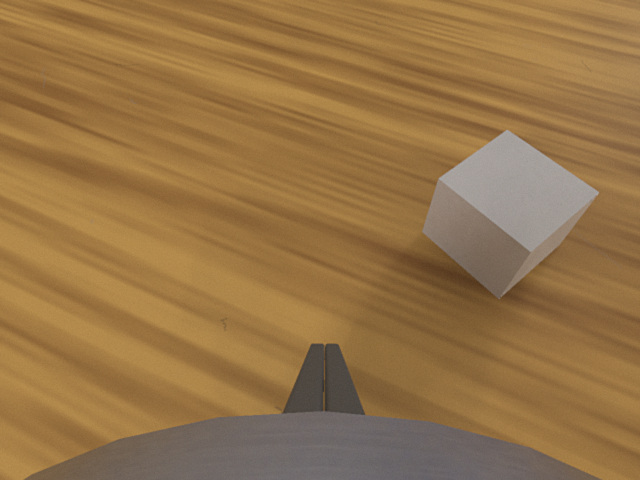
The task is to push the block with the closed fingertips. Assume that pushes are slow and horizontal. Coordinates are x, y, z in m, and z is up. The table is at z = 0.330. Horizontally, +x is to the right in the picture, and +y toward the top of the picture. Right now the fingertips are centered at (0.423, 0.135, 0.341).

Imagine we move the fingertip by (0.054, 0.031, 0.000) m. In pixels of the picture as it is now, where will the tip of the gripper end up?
(512, 254)

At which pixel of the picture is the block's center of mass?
(503, 213)

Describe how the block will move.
It slides, and turns counterclockwise by about 25° (seen from above).

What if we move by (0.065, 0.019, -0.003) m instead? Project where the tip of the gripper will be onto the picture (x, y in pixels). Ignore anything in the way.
(556, 296)
